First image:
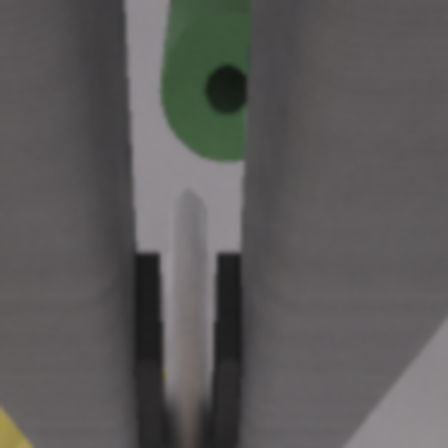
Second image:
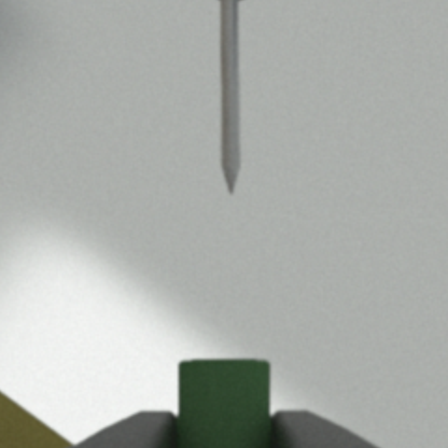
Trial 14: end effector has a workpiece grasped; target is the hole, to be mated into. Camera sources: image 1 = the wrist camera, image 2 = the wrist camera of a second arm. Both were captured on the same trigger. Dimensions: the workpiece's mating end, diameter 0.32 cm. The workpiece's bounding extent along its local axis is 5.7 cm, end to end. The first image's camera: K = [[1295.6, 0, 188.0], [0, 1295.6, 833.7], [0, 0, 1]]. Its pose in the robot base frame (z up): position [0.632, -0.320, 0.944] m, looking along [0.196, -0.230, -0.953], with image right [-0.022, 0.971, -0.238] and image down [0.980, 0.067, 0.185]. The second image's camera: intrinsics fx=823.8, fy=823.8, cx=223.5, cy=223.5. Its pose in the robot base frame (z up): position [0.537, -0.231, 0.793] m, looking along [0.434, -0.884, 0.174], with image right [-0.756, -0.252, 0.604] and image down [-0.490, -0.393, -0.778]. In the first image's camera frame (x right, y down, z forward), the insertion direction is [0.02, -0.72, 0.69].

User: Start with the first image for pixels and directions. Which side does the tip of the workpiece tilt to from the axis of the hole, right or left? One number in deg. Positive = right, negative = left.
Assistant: -1

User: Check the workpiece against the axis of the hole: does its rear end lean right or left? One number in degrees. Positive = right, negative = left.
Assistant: 1

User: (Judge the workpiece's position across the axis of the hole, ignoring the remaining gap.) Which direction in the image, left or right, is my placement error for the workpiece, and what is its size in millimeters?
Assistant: Left, 3.6 mm
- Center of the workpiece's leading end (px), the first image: (188, 191)
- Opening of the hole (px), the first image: (227, 91)
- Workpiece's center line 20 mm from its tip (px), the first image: (188, 286)
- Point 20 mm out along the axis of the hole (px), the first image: (227, 160)
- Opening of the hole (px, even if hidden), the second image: (224, 360)
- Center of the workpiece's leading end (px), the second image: (231, 194)
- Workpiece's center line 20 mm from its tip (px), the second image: (230, 81)
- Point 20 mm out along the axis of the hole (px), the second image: (224, 234)
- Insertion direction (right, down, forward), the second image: [0.00, 0.98, -0.22]
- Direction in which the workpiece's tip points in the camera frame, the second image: [0.01, 0.98, -0.20]
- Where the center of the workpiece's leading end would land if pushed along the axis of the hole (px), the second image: (231, 362)
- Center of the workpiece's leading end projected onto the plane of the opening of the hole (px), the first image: (193, 92)
